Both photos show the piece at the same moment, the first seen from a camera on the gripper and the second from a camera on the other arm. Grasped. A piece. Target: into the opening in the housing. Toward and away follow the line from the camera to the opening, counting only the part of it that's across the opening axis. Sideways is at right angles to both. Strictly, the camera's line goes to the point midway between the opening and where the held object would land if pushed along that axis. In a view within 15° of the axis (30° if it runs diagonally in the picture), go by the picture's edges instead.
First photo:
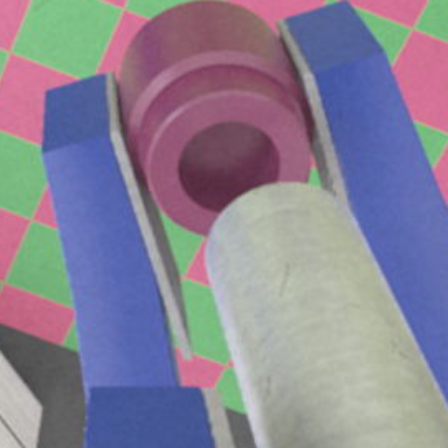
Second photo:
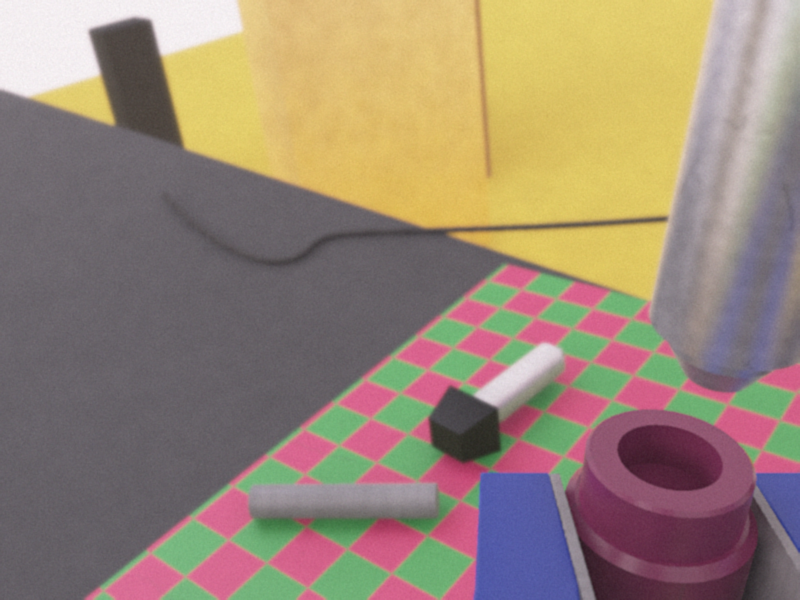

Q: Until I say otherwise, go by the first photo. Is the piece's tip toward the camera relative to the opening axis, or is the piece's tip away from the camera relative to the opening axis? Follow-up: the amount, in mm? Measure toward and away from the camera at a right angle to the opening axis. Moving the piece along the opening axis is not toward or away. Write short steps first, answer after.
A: The first photo: leading end at [271, 222], opening at [229, 167]
The second photo: leading end at [715, 373], opening at [669, 456]
Let g be the gap along the axis, d the offset away from the first photo's camera, and s the offset to the right in the first photo
s ≈ 2.4 mm
In the first photo it looks 6.1 mm out along the axis: 0.46 g + 0.89 d - 0.02 s = 6.1
In the second photo it looks 8.6 mm out along the axis: 0.79 g - 0.56 d + 0.23 s = 8.6
Solving: g = 11.0 mm, d = 1.2 mm
=> 1.2 mm away

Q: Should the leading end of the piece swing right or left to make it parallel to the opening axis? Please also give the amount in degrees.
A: 2° right

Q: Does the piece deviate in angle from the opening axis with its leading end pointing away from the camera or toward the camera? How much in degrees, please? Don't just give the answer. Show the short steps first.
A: If it were straight, the piece would be seen about 30° from end-on
It's seen about 31° from end-on
Its back end leans 31 - 30 = 1° away from the camera, so its leading end points toward the camera
=> 1° toward
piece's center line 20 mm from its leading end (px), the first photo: [317, 341]
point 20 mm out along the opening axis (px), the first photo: [257, 266]
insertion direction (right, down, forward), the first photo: [0.03, -0.40, 0.92]
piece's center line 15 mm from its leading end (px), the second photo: [753, 231]
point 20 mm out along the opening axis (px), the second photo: [703, 284]
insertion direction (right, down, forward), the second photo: [0.00, 0.87, 0.49]
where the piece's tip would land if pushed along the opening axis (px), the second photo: [696, 463]
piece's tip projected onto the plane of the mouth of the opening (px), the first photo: [254, 171]

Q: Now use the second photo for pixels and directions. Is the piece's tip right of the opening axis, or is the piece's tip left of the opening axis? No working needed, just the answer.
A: right

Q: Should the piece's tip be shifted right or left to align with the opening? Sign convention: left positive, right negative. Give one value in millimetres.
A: 2.7
